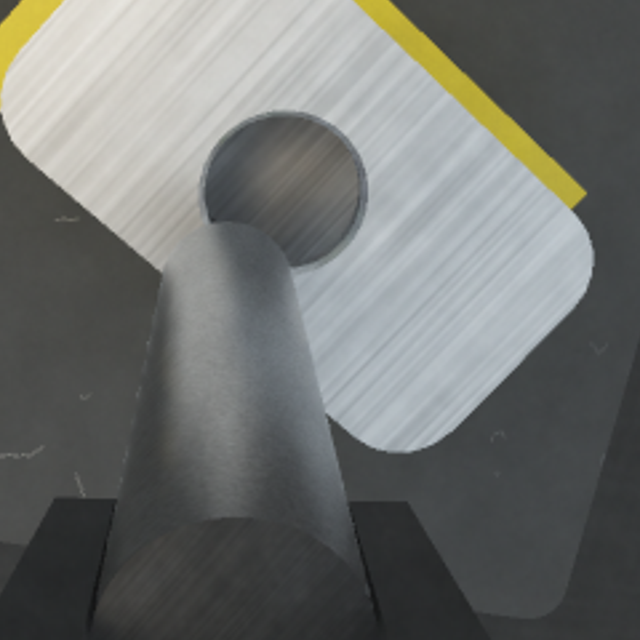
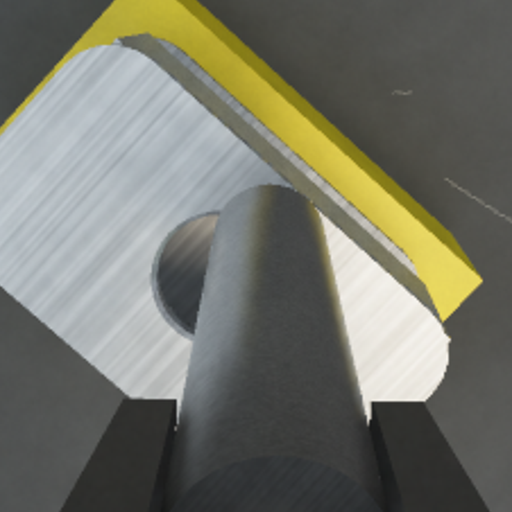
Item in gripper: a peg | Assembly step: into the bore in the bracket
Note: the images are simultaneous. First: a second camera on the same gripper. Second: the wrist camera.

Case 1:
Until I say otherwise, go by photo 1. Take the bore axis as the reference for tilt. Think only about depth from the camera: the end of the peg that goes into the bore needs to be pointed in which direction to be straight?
Toward the camera
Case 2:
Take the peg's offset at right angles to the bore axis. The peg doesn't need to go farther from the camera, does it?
No, it doesn't.
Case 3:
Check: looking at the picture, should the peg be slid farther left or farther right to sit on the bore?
Farther right
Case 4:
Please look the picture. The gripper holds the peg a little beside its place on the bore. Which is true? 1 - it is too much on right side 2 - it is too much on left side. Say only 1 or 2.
2
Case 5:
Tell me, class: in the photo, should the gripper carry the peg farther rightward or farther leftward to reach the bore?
It should carry it farther rightward.
